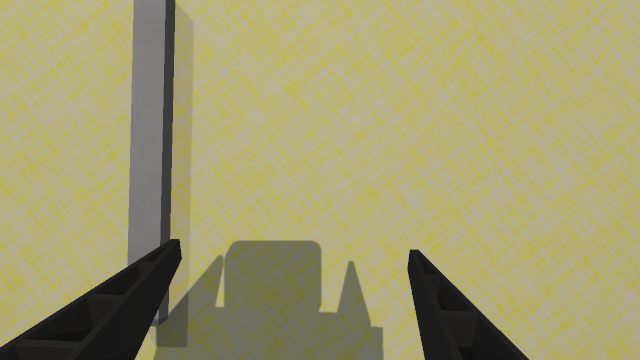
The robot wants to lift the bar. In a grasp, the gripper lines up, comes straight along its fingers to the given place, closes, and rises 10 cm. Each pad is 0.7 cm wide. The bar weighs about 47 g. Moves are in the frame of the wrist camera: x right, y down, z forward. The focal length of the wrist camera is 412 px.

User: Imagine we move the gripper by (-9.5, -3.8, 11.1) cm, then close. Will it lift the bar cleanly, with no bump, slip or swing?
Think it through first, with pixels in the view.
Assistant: Open fingertips: (81, 152) and (202, 156)
Their height above the table: 1.0 cm
Way in: clear.
The fingers overlap it by 0.6 cm from their tips.
Width at the pads: 1.7 cm
Once gripped, the pads press on it head-on.
Weight: about 47 g
Center of mass: (151, 157)
The pads can hold that.
Answer: Yes
